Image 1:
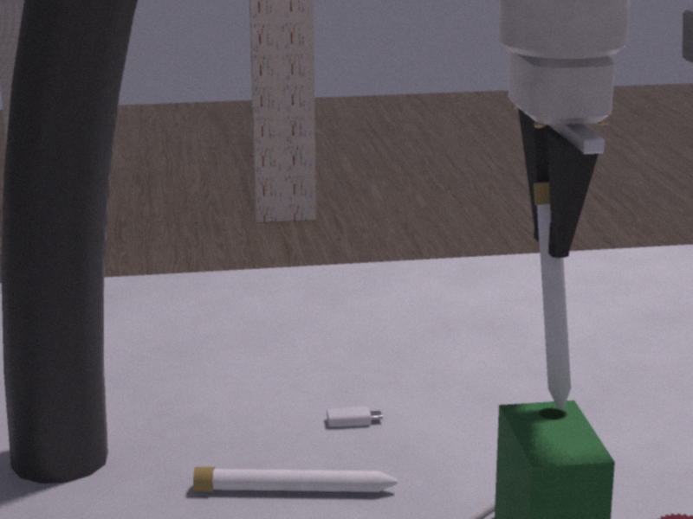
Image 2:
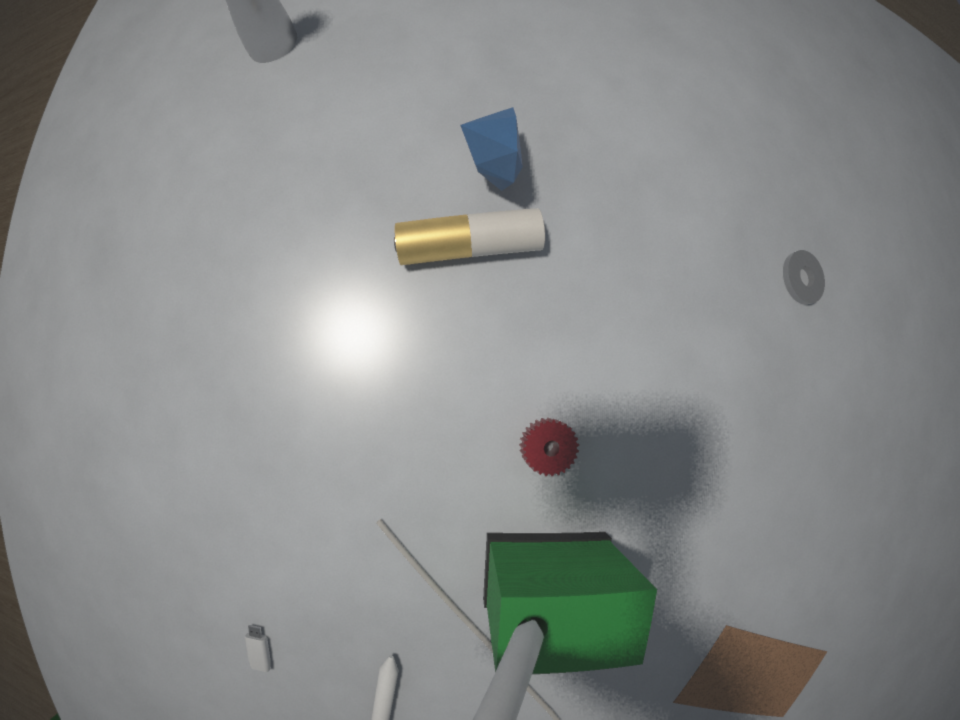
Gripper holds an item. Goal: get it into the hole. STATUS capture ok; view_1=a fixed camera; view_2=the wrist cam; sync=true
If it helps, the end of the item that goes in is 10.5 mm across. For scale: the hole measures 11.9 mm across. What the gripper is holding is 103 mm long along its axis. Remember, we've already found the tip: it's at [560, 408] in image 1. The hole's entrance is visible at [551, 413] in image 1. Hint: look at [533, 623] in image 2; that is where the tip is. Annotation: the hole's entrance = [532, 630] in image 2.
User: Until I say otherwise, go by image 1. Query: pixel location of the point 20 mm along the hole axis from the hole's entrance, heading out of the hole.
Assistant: [553, 373]
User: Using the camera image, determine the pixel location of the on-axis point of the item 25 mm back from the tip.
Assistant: [557, 354]
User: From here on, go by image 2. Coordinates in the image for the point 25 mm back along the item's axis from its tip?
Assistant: [518, 660]
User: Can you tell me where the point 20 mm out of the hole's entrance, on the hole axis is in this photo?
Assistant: [540, 659]
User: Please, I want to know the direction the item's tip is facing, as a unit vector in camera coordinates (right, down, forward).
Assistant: [0.28, 0.05, 0.96]
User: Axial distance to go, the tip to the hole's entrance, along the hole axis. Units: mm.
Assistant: 1.9 mm
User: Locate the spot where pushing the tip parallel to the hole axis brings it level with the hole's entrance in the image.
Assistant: [532, 620]
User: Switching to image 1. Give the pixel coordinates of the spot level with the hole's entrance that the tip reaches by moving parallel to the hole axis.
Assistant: [560, 412]
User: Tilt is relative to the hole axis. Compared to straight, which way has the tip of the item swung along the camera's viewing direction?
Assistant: Toward the camera
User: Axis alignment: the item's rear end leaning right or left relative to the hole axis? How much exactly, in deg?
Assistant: left, 6.4°
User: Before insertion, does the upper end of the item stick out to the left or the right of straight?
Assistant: left
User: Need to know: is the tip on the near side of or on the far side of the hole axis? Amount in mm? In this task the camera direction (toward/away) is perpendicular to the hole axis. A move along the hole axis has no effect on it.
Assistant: far side, 1.5 mm
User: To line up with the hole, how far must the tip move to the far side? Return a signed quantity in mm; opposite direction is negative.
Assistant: -1.5
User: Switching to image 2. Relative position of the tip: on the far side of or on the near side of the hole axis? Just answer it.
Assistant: near side
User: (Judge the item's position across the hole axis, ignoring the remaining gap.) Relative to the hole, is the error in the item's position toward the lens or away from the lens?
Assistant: Toward the lens
